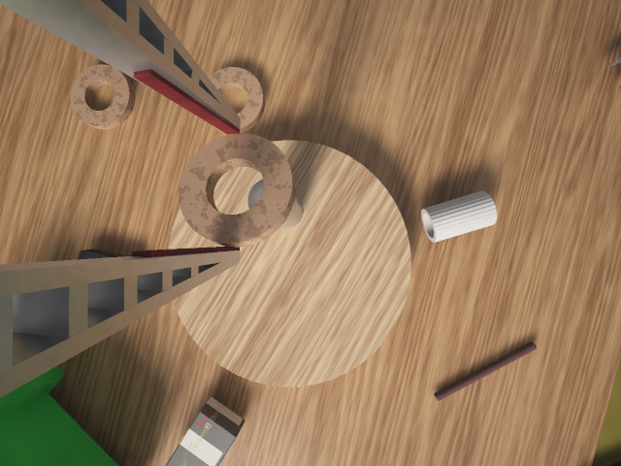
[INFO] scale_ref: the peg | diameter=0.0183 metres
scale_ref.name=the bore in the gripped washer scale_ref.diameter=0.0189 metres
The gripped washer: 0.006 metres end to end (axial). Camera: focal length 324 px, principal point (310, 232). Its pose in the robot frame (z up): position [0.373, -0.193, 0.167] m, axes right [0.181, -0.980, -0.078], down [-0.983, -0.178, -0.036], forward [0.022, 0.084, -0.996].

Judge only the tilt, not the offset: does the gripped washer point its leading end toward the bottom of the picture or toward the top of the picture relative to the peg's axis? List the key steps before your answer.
Leading end at (240, 192)
10 mm back along its center line: (229, 181)
If it were straight, that would be at (231, 187)
The difference has a component of 6.7 px toward the top of the picture
At about 3.27 px/mm, that's 6.7 / 3.27 = 2.0 mm
Its tail end leans asin(2.0 / 10) = 12° that way, so its leading end points toward the bottom of the picture
So: Down
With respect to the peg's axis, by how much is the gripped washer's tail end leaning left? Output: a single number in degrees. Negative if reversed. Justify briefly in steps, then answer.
Leading end at (240, 192)
10 mm back along its center line: (229, 181)
If it were straight, that would be at (231, 187)
The difference has a component of 1.6 px left
At about 3.22 px/mm, that's 1.6 / 3.22 = 0.5 mm
Its tail end leans asin(0.5 / 10) = 3° that way, so its leading end points right
So: 3
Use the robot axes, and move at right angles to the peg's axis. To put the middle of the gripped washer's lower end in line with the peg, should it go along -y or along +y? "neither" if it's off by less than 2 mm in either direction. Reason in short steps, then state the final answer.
Move right ≈ 5.6 mm, along [0.18, -0.98, 0.00]
Move toward the bottom of the picture ≈ -0.3 mm, along [-0.98, -0.18, 0.00]
y: 5.6 × -0.98 + -0.3 × -0.18 = -5.4 mm
So: -y
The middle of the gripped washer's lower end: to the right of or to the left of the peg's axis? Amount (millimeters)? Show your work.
Leading end at (240, 192), peg at (270, 200)
Gap along the axis ≈ 21.3 mm
Pushed straight on, it lands at (256, 201)
Its miss has a component of 13.9 px left
Scale that way ≈ 2.47 px/mm
Offset = 13.9 / 2.47 = 5.6 mm
So: Left, 5.6 mm
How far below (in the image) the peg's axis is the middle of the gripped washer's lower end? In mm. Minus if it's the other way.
0.3
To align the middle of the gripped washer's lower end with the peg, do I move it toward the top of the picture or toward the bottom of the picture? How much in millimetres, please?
Up, 0.3 mm
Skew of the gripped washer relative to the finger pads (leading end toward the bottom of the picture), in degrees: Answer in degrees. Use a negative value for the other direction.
13
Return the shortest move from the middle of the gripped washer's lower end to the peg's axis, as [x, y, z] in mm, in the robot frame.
[1.3, -5.5, 0.0]
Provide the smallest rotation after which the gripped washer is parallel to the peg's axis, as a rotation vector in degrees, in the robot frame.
[5, -11, 0]
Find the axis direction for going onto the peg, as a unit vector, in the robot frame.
[0.00, 0.00, -1.00]
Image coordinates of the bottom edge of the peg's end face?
(270, 223)
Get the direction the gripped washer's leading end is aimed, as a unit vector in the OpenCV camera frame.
[0.13, 0.24, 0.96]
